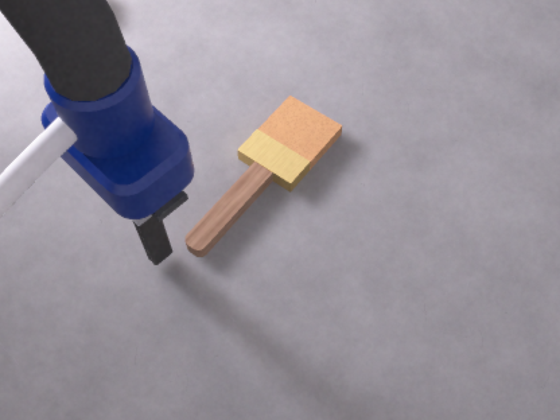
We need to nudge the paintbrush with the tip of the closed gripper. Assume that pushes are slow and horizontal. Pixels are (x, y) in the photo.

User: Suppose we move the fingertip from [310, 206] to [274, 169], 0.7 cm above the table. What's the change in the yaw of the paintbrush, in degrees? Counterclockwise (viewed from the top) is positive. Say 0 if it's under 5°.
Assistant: 0
